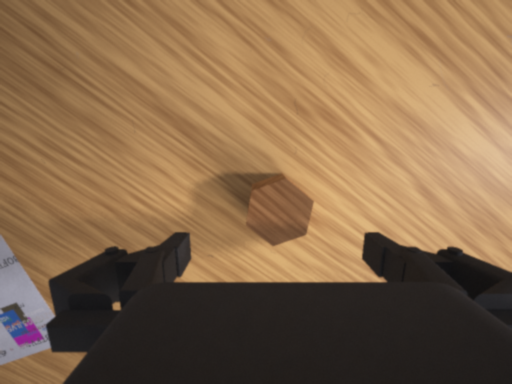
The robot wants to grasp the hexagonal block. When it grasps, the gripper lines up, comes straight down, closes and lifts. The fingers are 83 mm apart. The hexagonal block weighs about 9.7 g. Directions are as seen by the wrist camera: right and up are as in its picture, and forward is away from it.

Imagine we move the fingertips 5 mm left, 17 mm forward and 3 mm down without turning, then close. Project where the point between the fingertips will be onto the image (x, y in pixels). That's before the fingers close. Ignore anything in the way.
(265, 242)

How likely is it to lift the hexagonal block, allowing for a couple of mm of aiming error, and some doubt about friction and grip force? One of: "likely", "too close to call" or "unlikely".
unlikely

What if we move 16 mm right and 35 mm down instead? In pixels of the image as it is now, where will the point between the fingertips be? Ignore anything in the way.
(309, 317)

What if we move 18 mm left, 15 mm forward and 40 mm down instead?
(240, 311)

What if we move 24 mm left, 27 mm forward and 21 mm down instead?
(232, 269)

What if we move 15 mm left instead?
(245, 245)
